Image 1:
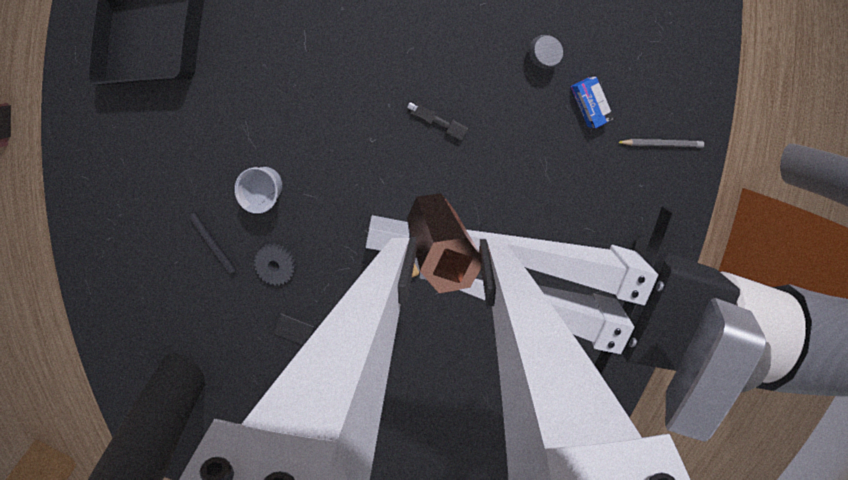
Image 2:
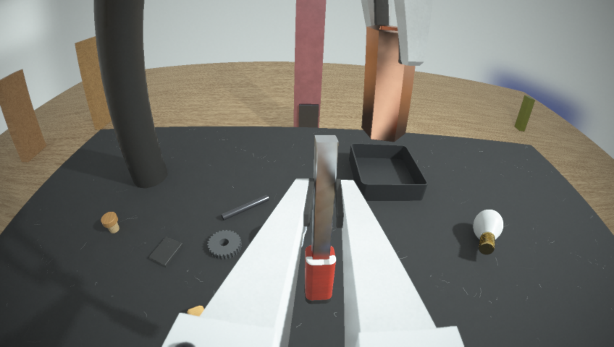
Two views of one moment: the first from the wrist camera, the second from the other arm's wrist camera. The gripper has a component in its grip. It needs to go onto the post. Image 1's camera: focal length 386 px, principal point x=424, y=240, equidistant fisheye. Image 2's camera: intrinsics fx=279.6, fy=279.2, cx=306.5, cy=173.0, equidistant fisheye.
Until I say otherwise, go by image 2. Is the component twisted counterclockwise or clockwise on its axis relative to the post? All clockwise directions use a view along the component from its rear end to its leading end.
Clockwise

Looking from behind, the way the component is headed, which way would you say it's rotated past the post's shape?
Clockwise.

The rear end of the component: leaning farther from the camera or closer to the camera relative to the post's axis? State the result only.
Closer

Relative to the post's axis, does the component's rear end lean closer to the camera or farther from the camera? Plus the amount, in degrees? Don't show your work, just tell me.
Closer, 12°

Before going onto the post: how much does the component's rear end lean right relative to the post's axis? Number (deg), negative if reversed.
-1

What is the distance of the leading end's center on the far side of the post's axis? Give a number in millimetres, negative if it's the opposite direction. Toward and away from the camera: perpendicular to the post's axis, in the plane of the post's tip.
8

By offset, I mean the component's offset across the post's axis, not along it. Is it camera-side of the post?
No.
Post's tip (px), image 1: x=430, y=270
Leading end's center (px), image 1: x=431, y=214
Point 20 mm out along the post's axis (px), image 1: x=428, y=290
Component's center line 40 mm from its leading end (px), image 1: x=448, y=256
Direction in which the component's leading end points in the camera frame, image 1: [-0.13, -0.40, 0.91]
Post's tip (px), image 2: x=326, y=138
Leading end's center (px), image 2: x=383, y=130
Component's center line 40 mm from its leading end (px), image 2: x=391, y=44
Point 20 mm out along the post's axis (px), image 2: x=328, y=93
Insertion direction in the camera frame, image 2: [-0.01, 0.89, 0.45]
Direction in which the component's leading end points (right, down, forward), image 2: [0.04, 0.78, 0.62]
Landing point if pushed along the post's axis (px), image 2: x=382, y=137
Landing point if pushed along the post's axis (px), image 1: x=431, y=212

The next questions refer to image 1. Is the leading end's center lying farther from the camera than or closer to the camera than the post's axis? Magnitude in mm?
Closer, 26 mm

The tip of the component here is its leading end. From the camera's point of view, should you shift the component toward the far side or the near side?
The far side
